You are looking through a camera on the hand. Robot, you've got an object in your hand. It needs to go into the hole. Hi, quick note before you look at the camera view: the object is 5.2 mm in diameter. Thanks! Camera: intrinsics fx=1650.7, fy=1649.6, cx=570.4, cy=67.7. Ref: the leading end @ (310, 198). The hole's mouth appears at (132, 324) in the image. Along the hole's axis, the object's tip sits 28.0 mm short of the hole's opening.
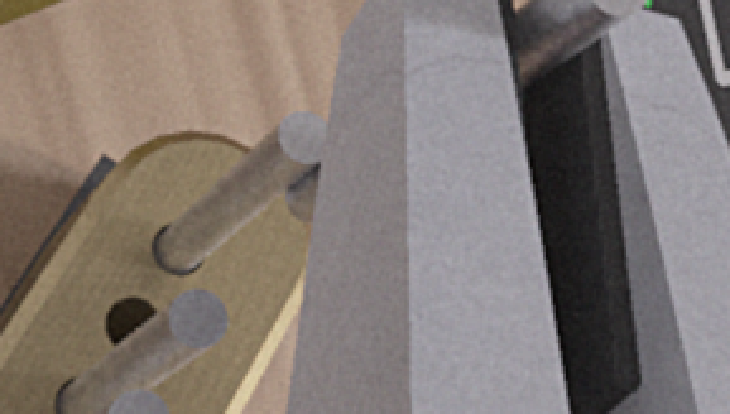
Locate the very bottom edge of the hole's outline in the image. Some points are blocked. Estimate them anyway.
(129, 352)
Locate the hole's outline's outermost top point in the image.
(135, 297)
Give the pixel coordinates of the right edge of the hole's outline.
(160, 328)
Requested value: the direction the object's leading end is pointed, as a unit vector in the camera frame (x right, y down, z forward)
[-0.48, 0.31, 0.82]
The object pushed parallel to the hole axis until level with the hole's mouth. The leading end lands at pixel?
(220, 269)
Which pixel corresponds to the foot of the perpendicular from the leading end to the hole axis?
(213, 257)
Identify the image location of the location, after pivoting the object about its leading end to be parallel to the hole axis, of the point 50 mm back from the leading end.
(553, 4)
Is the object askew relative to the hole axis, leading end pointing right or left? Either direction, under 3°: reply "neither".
neither
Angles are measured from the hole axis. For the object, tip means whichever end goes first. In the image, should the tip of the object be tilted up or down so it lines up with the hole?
down
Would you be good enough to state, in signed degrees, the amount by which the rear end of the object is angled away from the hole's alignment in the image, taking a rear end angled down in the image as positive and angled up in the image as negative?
+2°
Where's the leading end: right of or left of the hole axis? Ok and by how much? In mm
right, 9.1 mm
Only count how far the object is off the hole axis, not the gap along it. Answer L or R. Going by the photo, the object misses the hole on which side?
R
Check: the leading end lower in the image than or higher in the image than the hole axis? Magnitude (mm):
higher, 7.4 mm
